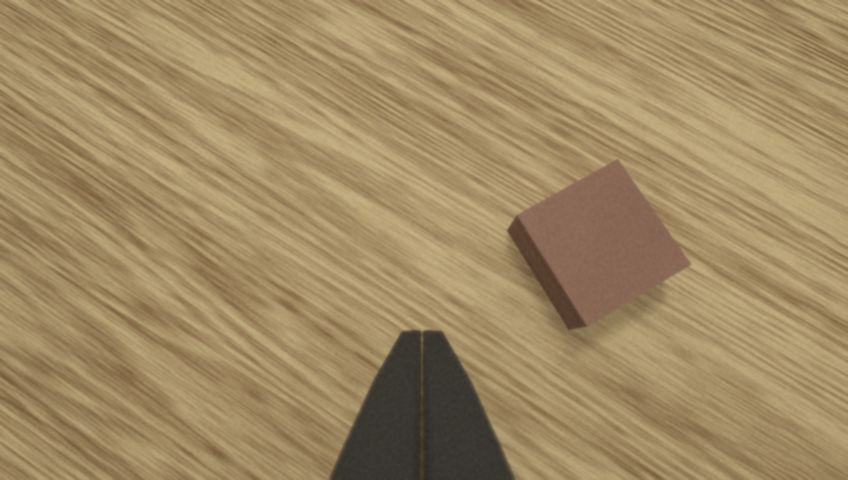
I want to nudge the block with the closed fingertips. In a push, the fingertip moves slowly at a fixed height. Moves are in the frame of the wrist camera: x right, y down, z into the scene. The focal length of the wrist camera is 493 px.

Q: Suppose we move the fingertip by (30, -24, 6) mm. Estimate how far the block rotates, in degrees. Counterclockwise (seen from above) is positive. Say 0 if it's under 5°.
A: -14
